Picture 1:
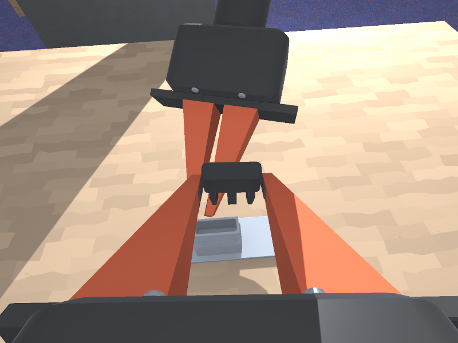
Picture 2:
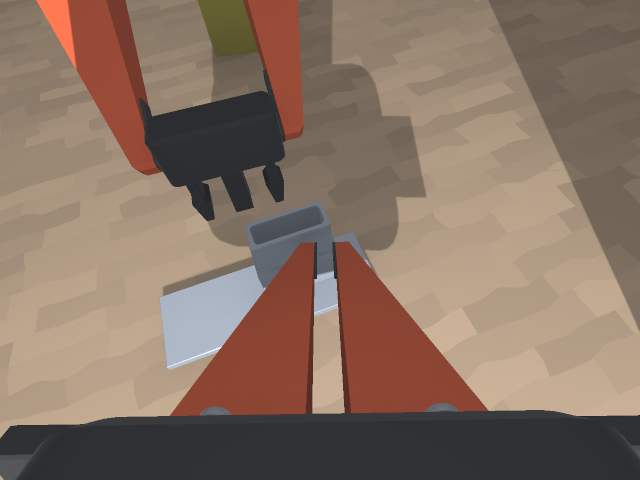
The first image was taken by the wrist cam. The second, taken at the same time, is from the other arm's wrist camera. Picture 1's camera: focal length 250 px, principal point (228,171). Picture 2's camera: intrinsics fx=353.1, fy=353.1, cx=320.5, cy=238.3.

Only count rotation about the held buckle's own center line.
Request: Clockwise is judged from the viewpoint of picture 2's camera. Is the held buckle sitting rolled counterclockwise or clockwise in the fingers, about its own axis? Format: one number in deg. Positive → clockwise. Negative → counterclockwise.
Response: 0
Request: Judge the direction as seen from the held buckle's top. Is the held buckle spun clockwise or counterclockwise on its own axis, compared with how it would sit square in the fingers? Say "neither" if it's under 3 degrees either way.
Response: neither
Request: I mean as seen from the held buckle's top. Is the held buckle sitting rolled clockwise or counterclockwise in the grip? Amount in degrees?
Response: 0 degrees
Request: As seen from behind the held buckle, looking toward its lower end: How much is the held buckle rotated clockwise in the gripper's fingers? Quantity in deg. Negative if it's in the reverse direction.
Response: 0
